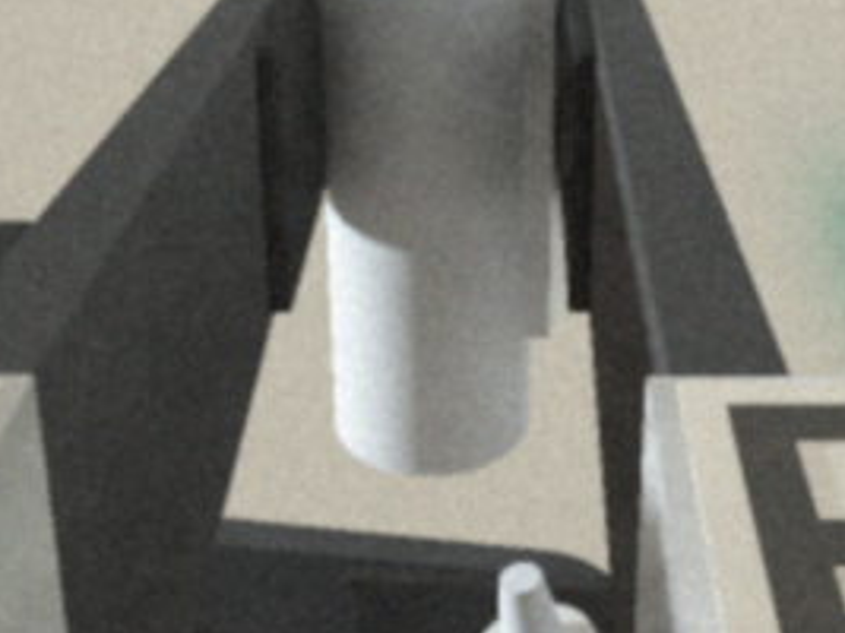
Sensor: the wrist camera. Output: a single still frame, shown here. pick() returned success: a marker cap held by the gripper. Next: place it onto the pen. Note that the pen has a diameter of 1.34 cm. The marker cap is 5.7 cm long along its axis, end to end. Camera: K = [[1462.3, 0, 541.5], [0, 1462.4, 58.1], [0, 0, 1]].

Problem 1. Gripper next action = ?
Tilt the marker cap's tail end 11° to the left, pivoting on its leading end. Shift the marker cap 4.5 mm to the right and 5.3 mm toward the viewer. Then guide it straight on.
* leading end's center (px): (434, 419)
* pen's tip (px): (519, 577)
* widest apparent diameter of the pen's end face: 42 px
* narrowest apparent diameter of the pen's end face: 29 px
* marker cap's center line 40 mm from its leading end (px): (427, 19)
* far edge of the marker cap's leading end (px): (423, 367)
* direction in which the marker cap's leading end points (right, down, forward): [-0.01, 0.94, 0.35]
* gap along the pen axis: 16.1 mm
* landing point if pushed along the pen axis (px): (466, 554)
